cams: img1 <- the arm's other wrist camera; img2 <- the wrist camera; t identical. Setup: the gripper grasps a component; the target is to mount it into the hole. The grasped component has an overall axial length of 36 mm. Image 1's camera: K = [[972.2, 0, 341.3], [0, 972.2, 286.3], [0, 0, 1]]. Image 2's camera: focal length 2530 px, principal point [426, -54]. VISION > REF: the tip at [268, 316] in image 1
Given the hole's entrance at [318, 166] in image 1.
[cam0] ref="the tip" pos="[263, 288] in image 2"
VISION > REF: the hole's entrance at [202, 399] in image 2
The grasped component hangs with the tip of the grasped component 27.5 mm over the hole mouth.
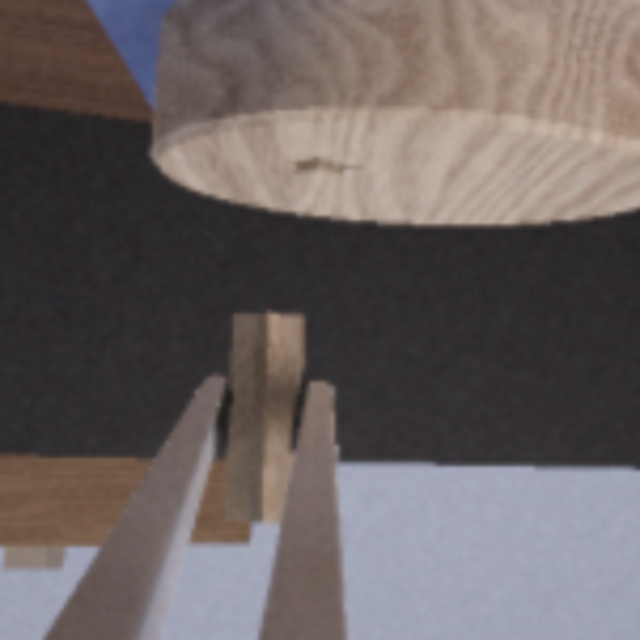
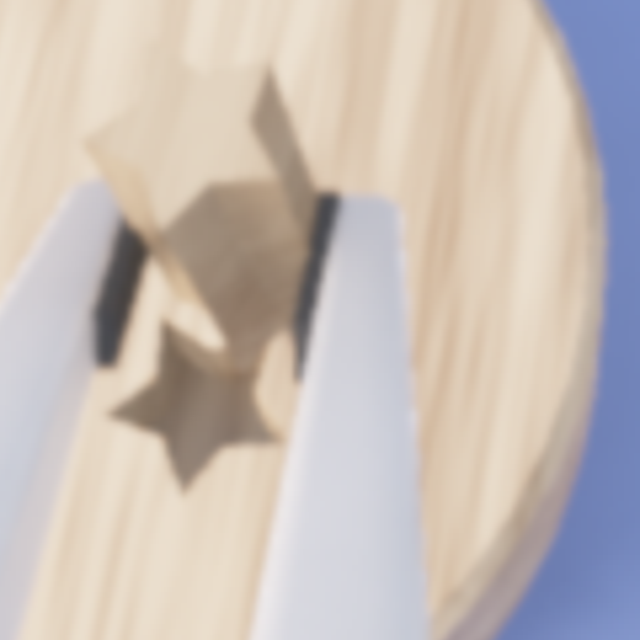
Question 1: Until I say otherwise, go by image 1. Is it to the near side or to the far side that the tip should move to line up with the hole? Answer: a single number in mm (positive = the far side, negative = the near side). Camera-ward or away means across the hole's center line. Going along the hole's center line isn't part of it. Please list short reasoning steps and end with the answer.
Image 1: tip at [268, 316], hole at [318, 166]
Image 2: tip at [263, 288], hole at [202, 399]
Let g be the gap along the axis, d the offset away from image 1's camera, and s the offset to the right in image 1
s ≈ -7.4 mm
In image 1 it looks 27.1 mm out along the axis: 0.98 g + 0.2 d = 27.1
In image 2 it looks 5.8 mm out along the axis: 0.31 g + 0.8 d + 0.52 s = 5.8
Solving: g = 27.4 mm, d = 1.5 mm
Answer: -1.5
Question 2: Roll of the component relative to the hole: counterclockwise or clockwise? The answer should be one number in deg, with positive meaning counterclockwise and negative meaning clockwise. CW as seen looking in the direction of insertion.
-4
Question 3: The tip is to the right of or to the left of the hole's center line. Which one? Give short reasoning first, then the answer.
Tip at [268, 316], hole at [318, 166]
Gap along the axis ≈ 27.5 mm
Pushed straight in, it lands at [277, 165]
Its miss has a component of 41.1 px left
Scale that way ≈ 5.54 px/mm
Offset = 41.1 / 5.54 = 7.4 mm
Answer: left
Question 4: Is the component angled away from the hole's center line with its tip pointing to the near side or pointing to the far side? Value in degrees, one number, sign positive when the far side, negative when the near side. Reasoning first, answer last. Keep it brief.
If it were straight, the component would be seen about 87° from end-on
It's seen about 83° from end-on
Its back end leans 87 - 83 = 4° to the near side, so its tip points to the far side
Answer: 4
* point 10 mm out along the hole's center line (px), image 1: [315, 221]
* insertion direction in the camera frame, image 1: [0.06, -0.99, 0.08]
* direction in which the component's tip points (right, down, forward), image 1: [0.03, -0.99, 0.15]
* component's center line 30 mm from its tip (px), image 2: [202, 158]
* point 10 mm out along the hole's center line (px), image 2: [188, 362]
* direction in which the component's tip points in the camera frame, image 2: [0.07, 0.39, 0.92]
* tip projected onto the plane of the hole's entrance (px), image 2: [293, 397]
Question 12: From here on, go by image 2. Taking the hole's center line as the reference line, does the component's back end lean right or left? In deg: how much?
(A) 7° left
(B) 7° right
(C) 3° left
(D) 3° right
C
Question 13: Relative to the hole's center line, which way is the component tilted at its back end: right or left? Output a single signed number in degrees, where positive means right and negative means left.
-3
